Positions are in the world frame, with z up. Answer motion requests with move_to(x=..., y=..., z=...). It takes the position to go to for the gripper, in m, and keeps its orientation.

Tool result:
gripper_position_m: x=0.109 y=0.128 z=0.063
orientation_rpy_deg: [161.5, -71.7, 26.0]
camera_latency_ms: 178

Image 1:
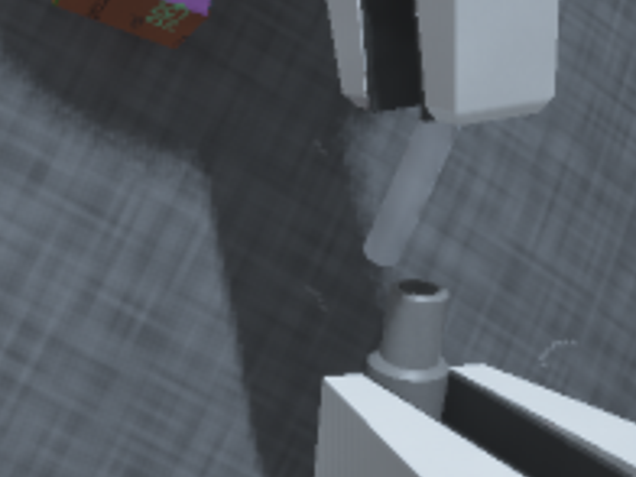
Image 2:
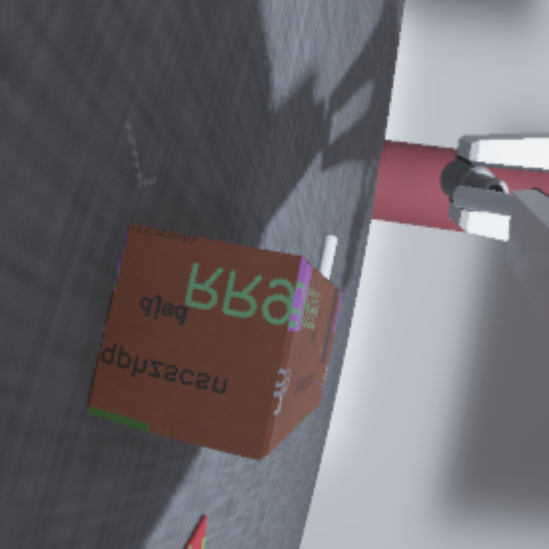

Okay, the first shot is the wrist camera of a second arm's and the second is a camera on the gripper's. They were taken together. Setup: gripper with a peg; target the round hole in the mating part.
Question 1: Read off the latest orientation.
[161.5, -71.7, 26.0]
